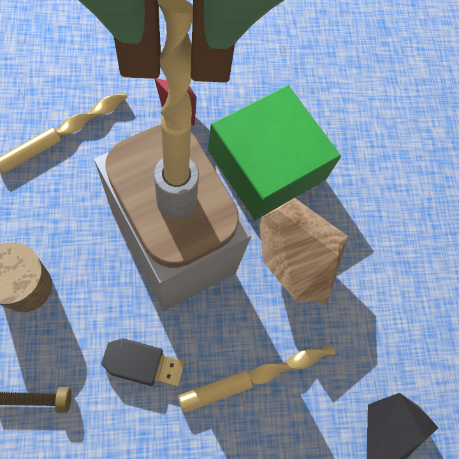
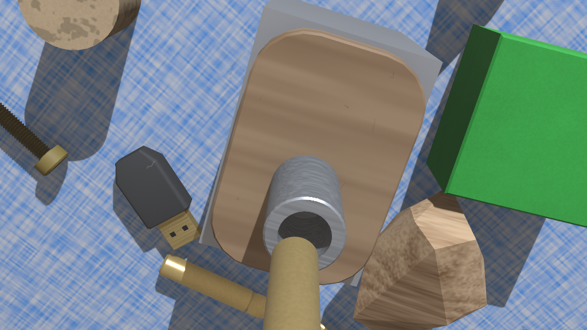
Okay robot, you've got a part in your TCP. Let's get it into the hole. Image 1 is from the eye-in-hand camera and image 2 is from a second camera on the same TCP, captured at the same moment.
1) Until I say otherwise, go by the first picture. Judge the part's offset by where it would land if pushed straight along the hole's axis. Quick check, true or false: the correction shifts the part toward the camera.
False
